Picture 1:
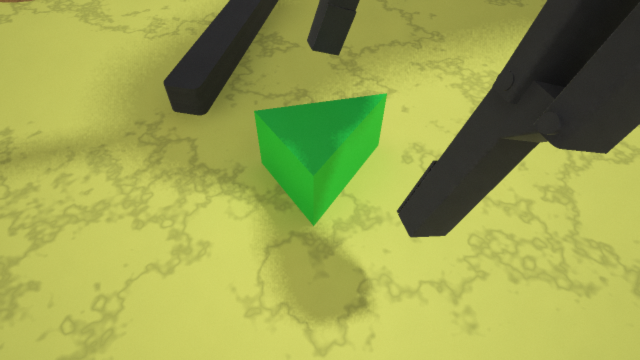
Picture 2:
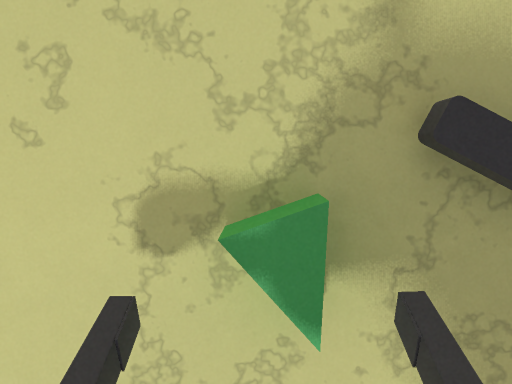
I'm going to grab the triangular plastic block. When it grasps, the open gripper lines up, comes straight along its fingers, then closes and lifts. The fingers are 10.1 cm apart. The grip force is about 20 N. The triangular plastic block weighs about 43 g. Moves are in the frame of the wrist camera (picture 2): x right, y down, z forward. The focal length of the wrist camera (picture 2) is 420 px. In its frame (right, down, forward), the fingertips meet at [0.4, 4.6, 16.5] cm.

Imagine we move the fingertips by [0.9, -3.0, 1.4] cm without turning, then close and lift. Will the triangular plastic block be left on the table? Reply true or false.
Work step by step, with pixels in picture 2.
Open fingertips: [169, 230] and [406, 226]
Their height above the table: 2.5 cm
Way in: clear.
The fingers overlap it by 1.2 cm from their tips.
Width at the pads: 4.5 cm
Once gripped, the pads press on it head-on.
Weight: about 43 g
Center of mass: [286, 255]
The pads can hold that.
Answer: false

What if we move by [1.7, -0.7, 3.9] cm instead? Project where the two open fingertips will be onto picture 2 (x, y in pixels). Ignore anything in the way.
[194, 273] and [403, 270]

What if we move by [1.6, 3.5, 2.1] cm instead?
[187, 375] and [416, 372]

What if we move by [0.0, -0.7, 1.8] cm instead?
[149, 283] and [382, 279]

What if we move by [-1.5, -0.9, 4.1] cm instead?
[130, 269] and [336, 265]

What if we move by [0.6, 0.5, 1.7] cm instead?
[163, 312] and [397, 308]

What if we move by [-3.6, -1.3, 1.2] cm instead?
[62, 272] and [301, 268]

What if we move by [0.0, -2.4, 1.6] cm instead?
[148, 245] and [383, 241]
